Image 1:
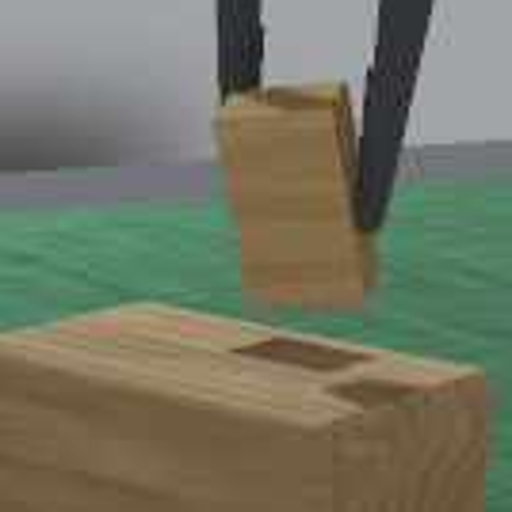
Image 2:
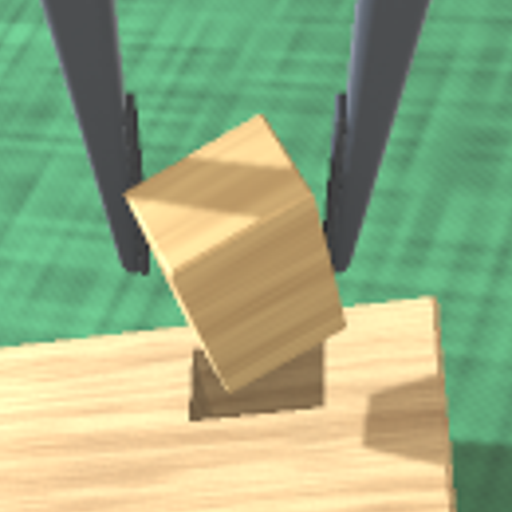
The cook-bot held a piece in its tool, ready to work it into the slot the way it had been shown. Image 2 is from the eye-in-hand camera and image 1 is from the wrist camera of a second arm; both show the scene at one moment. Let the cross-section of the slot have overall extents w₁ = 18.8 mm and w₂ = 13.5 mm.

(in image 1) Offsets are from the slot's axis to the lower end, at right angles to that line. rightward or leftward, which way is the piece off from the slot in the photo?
rightward
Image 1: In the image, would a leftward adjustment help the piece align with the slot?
Yes
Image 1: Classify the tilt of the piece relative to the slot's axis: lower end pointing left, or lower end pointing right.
Right
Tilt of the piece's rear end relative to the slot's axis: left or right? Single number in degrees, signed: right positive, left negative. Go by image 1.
-11
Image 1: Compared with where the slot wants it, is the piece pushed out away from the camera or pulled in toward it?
Pulled in
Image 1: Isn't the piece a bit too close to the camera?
Yes
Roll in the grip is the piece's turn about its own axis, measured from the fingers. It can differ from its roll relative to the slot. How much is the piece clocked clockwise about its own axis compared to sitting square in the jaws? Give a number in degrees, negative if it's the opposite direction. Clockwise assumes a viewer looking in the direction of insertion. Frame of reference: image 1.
-27
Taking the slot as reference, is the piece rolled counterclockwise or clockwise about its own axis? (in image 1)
Counterclockwise
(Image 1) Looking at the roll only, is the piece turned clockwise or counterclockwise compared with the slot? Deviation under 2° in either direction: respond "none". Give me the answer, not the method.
Counterclockwise
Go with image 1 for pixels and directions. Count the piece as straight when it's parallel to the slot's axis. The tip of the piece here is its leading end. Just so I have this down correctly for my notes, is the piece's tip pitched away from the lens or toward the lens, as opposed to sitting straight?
Away
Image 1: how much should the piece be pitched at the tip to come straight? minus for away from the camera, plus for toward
+13°
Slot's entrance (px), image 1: (301, 354)
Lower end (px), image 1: (315, 291)
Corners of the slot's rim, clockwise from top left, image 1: (224, 351), (279, 336), (379, 357), (325, 373)
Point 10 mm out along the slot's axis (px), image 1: (303, 289)
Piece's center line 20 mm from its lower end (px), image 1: (292, 167)
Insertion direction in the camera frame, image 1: [-0.02, 0.99, 0.14]
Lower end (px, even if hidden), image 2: (267, 326)
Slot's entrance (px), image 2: (257, 377)
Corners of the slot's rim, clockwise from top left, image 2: (192, 348), (324, 333), (325, 407), (188, 421)
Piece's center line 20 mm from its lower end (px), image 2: (235, 243)
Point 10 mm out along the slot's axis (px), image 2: (244, 325)
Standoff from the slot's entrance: 10 mm
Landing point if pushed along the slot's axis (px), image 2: (279, 380)
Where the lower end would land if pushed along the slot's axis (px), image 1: (314, 359)
